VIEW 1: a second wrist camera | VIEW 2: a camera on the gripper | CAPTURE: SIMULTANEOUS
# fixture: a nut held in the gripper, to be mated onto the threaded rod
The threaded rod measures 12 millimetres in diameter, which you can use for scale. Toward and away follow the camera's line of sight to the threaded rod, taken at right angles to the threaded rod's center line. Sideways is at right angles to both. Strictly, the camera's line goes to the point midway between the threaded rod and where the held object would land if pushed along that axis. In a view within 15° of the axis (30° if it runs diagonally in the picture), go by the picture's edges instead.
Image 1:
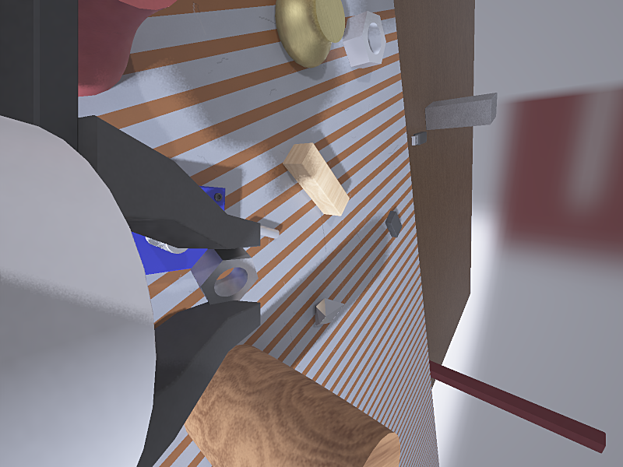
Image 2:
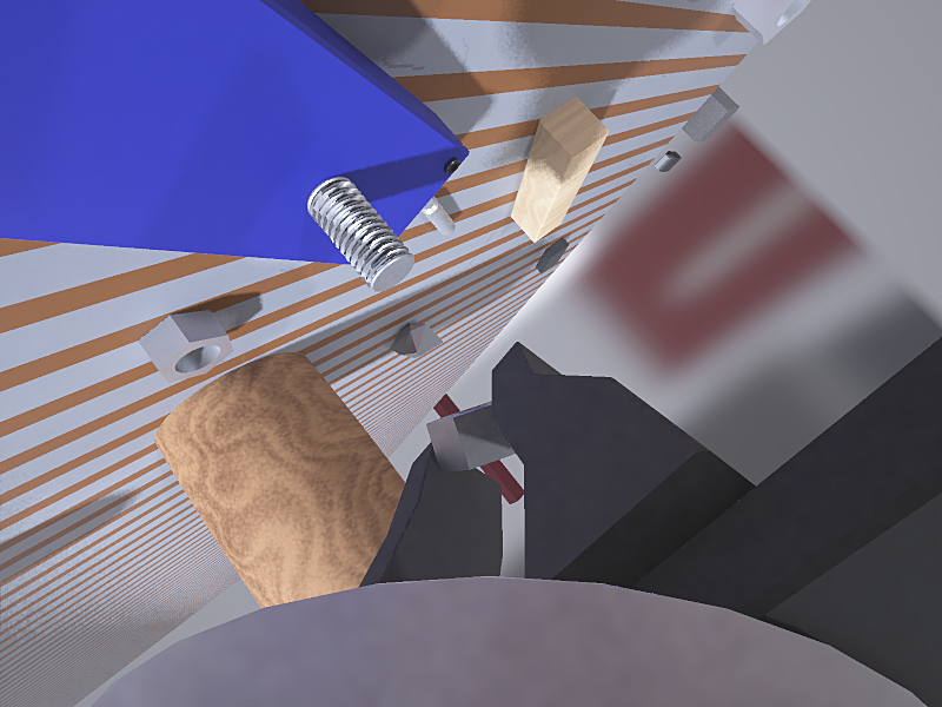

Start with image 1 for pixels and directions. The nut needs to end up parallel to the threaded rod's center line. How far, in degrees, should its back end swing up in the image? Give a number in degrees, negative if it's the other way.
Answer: 21

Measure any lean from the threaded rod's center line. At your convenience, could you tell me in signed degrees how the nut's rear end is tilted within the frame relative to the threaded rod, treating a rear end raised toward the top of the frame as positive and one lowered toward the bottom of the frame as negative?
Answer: -21°

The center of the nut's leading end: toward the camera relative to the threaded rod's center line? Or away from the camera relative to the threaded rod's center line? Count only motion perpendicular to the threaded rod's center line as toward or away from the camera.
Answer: away

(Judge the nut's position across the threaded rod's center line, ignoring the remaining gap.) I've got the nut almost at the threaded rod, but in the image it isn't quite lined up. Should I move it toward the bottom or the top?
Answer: top
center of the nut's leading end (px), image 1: [219, 266]
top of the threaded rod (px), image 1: [179, 241]
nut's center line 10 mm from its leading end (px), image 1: [231, 281]
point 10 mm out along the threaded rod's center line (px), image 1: [190, 244]
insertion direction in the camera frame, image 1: [-0.76, -0.14, 0.63]
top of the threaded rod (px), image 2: [393, 274]
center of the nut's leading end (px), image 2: [477, 406]
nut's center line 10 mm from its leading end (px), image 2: [492, 453]
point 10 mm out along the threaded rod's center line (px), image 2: [422, 309]
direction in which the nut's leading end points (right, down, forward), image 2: [-0.31, -0.94, 0.10]
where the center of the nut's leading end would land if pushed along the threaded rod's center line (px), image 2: [381, 288]
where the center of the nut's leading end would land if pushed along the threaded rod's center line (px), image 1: [179, 250]

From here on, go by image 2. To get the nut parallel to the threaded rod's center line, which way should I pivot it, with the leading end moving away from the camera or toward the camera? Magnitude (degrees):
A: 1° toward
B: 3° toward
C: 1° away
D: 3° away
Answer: D

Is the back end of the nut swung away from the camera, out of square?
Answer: Yes

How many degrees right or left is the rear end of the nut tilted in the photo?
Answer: 21° left.

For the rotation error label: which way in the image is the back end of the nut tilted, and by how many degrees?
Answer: Left, 21°
